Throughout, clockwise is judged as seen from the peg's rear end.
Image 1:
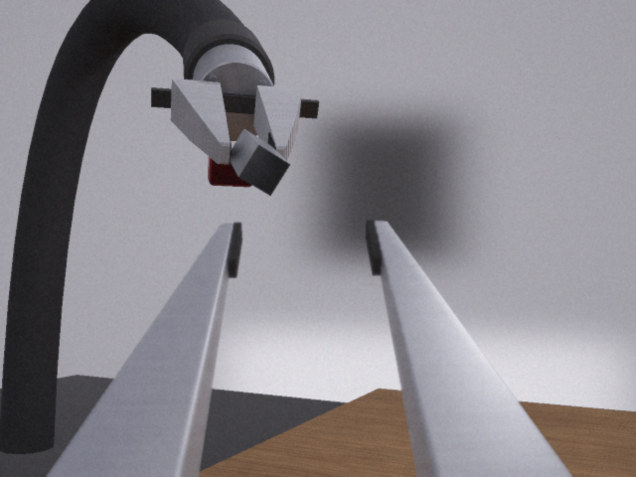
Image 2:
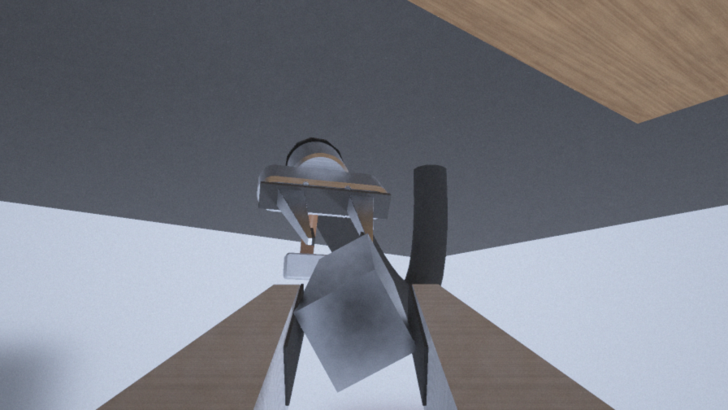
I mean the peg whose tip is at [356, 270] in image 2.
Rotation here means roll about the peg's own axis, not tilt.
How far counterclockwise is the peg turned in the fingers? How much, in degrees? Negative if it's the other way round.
28
